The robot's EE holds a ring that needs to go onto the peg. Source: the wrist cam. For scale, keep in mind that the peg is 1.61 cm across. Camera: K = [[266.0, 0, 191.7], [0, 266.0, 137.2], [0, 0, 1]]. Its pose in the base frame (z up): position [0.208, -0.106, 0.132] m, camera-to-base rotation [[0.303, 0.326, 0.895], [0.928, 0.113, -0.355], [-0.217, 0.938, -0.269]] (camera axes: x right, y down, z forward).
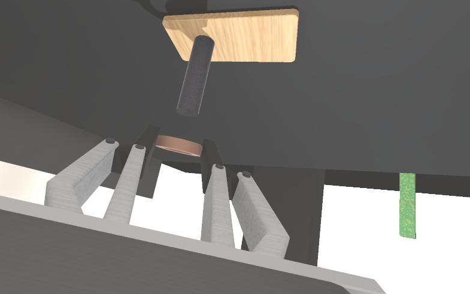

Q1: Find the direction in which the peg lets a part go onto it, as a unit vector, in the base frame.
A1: [0.00, 0.00, -1.00]
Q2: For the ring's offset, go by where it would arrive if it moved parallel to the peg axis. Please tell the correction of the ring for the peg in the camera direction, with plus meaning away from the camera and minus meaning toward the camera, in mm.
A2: -3.7 mm
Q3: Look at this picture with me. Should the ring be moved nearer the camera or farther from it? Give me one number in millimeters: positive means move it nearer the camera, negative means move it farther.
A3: +3.7 mm
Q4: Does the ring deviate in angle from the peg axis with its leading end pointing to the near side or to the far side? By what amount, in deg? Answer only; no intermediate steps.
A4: near side, 9°
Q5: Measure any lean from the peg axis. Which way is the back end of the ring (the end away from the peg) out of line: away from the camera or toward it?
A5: Away from the camera
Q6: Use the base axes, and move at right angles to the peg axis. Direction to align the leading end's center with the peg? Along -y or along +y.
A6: +y
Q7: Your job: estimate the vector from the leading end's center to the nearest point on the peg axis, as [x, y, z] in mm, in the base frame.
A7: [-3.4, 1.5, 0.0]
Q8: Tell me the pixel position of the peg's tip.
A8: (187, 112)
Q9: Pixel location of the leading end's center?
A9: (180, 141)
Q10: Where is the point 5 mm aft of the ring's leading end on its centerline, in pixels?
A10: (178, 147)
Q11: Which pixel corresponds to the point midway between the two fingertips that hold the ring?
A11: (180, 141)
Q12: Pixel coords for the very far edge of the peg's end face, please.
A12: (186, 116)
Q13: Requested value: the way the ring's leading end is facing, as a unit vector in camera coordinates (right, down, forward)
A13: [0.23, -0.97, 0.12]
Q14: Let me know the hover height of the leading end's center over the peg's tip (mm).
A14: 20.5 mm
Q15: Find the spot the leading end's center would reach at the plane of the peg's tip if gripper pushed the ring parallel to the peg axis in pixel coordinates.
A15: (186, 114)
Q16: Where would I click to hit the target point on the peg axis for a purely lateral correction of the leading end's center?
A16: (180, 139)
